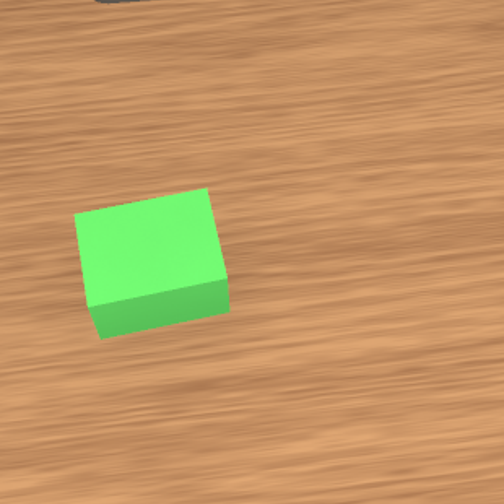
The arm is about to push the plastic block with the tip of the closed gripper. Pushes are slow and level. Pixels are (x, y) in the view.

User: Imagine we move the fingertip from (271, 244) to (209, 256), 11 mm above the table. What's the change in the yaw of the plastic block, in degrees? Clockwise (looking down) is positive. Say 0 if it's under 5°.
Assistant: 0

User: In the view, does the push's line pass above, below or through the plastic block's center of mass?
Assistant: Through it

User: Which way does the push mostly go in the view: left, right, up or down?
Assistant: left
